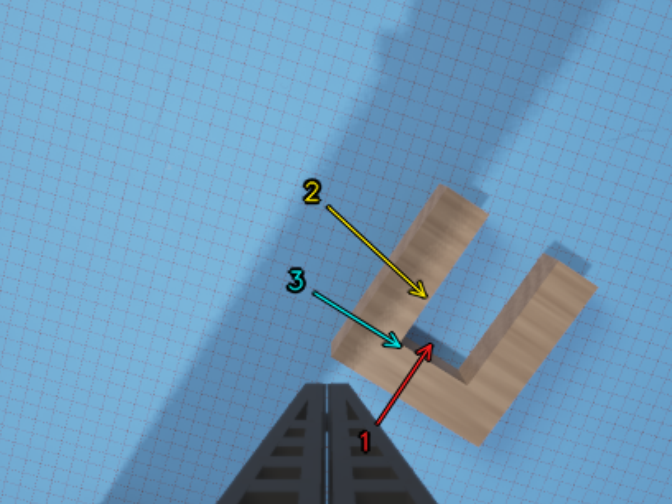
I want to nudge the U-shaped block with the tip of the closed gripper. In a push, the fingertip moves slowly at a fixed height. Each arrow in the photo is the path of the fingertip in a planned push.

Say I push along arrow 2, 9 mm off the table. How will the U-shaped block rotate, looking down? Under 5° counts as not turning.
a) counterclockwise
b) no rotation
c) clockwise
b
